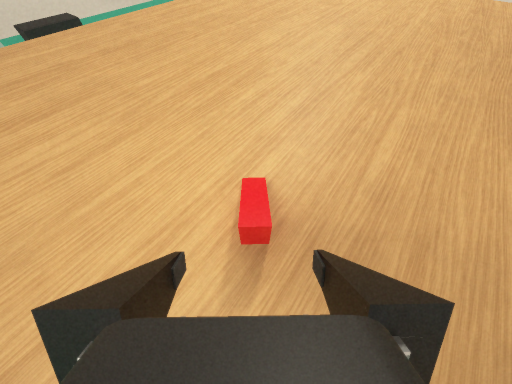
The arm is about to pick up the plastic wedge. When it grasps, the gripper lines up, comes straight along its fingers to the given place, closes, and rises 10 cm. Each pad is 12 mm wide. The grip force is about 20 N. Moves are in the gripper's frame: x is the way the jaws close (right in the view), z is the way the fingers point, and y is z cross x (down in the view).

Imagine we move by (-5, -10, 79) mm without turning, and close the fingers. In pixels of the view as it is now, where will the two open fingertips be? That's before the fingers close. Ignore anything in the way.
(206, 201) and (284, 200)

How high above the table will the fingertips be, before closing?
29 mm

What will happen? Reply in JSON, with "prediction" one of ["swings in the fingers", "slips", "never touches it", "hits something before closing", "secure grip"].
{"prediction": "secure grip"}

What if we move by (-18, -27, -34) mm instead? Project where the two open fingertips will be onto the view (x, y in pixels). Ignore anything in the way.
(99, 253) and (296, 251)

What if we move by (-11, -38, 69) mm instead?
(195, 173) and (280, 173)
